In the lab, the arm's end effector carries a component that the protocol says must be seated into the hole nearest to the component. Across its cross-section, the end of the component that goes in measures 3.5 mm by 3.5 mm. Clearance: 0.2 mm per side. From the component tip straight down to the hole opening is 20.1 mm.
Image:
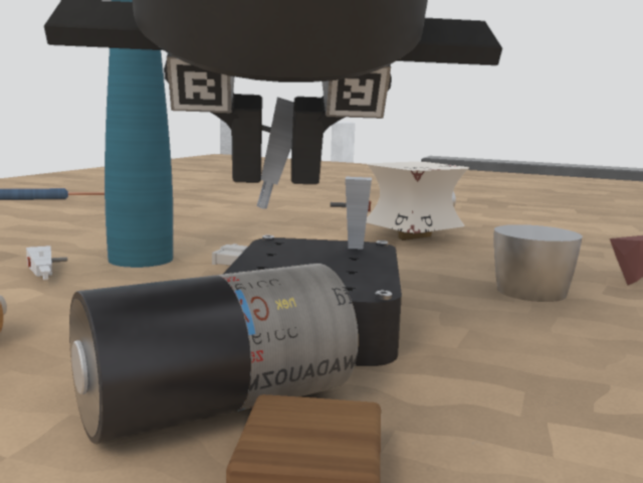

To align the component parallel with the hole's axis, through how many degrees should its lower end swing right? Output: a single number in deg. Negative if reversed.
15
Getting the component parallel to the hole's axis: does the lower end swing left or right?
right
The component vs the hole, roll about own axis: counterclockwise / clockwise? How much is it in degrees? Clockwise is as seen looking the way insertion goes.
Can't tell exactly from this view: somewhere between 2° clockwise and 42° counterclockwise. A closer look or another angle would help.
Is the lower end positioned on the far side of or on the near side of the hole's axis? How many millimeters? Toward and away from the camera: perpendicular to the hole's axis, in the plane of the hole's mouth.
1.8 mm to the far side
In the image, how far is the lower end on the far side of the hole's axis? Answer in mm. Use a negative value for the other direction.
1.8
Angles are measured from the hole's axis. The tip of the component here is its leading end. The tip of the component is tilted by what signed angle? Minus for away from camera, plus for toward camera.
+5°
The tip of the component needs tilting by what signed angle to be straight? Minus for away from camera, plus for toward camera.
-5°
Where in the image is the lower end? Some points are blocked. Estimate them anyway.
(261, 208)
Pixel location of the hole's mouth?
(261, 268)
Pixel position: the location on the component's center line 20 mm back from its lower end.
(278, 149)
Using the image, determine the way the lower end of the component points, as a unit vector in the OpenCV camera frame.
[-0.28, 0.95, 0.09]
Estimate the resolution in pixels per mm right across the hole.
3.0
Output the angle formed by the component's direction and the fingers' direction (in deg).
36
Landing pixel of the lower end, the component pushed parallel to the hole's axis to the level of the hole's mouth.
(260, 266)
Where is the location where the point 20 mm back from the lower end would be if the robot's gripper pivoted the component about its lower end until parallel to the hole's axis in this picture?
(262, 147)
